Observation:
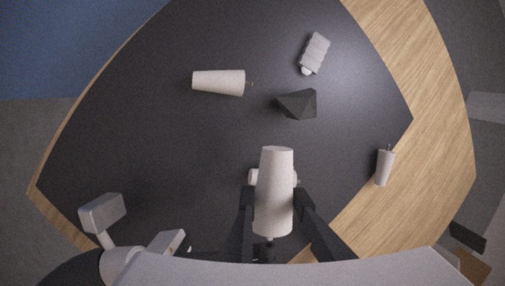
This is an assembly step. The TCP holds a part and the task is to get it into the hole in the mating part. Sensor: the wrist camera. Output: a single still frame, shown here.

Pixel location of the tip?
[269, 238]
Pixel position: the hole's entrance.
[267, 245]
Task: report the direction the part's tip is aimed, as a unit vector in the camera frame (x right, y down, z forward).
[-0.06, 0.99, 0.16]
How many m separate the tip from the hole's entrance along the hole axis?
0.0064 m
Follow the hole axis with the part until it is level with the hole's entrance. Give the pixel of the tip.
[268, 245]
